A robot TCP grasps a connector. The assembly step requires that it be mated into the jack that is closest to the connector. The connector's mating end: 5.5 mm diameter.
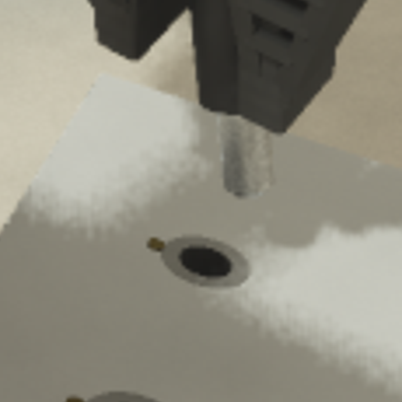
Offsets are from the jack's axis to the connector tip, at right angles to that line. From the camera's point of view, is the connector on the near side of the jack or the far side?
The near side.

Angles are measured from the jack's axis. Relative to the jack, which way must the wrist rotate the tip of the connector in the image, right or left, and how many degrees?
Left, 19 degrees

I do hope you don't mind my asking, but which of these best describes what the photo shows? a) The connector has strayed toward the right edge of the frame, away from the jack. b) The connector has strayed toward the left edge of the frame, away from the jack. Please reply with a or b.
a

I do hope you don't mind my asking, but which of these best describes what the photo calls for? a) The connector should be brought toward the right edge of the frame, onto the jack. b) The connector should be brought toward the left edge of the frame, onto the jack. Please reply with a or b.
b

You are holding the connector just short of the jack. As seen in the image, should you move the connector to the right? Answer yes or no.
No
